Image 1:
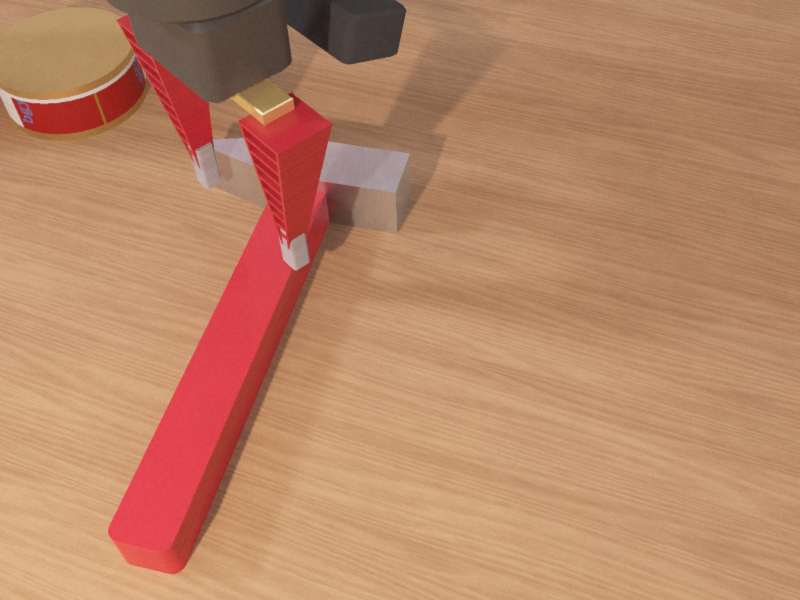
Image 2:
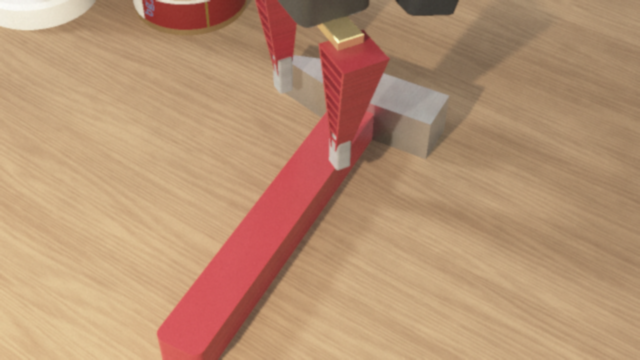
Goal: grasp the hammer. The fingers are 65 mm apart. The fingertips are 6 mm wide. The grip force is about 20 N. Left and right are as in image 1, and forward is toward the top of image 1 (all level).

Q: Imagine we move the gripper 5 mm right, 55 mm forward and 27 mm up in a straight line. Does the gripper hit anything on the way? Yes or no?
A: Yes
